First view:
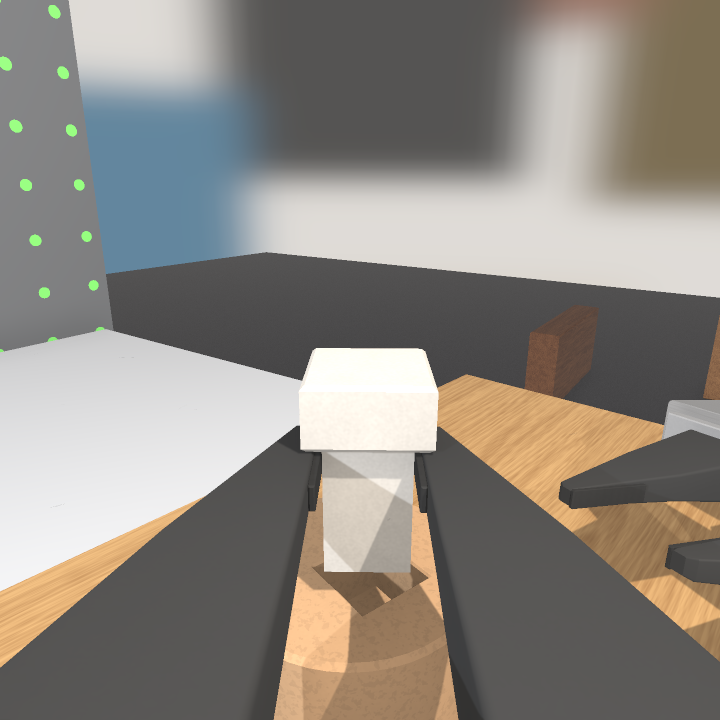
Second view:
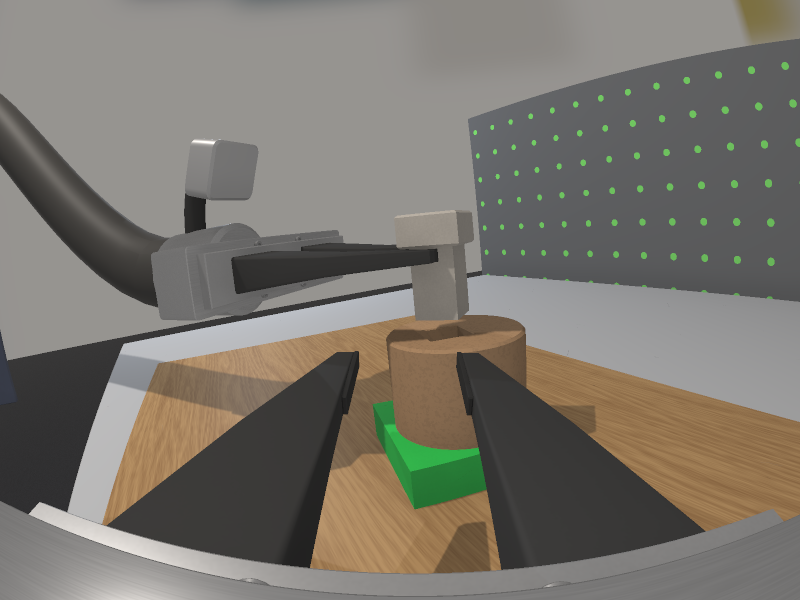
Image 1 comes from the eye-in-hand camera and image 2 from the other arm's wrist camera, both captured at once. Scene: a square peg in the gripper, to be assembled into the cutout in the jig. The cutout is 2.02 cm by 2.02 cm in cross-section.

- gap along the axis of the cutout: 8 mm
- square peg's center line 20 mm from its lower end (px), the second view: [439, 270]
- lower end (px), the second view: [443, 315]
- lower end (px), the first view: [367, 545]
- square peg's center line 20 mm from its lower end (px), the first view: [367, 470]
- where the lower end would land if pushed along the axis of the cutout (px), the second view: [444, 331]
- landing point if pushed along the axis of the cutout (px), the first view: [367, 572]
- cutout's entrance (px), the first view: [370, 570]
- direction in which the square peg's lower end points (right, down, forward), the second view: [0.09, 0.98, 0.17]
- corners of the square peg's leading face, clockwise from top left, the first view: [330, 521], [405, 521], [410, 572], [324, 571]
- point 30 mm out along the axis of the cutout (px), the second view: [439, 265]
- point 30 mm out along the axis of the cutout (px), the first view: [371, 460]
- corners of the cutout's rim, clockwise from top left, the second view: [416, 331], [457, 324], [474, 333], [431, 341]
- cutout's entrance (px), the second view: [445, 332]
